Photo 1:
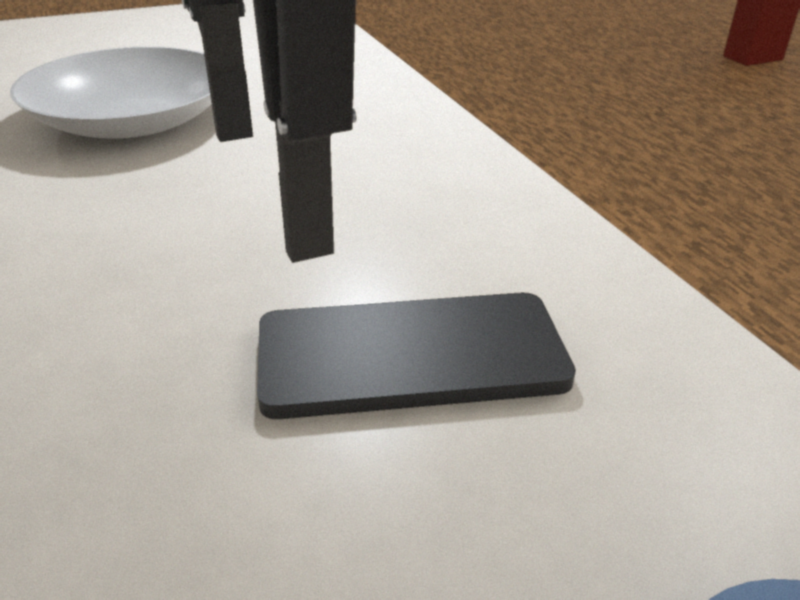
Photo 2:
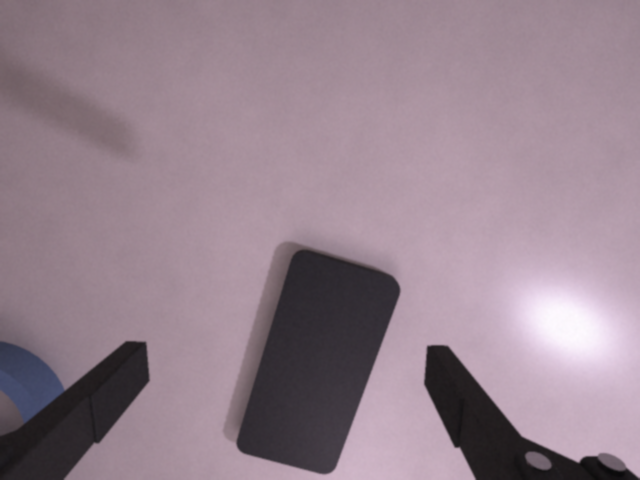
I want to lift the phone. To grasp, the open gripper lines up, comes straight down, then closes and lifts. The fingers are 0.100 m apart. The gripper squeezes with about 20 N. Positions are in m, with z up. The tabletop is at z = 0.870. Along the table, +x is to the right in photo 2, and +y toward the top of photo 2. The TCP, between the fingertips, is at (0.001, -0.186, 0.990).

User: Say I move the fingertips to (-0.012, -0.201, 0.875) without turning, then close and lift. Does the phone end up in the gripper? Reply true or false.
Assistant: false

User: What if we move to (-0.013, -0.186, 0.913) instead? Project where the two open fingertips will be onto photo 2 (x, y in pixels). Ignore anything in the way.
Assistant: (187, 290) and (361, 292)

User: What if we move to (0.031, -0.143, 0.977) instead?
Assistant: (235, 236) and (503, 239)
